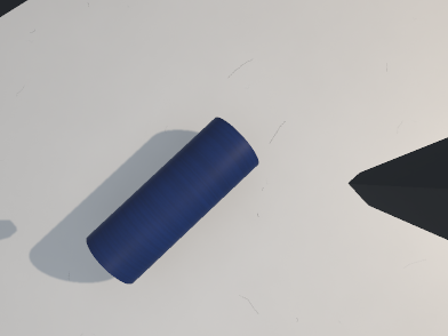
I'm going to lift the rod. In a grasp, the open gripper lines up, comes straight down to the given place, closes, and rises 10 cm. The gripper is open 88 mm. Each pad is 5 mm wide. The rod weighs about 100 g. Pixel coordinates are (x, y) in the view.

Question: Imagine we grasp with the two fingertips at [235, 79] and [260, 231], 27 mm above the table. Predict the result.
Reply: It slips out as the fingers close.
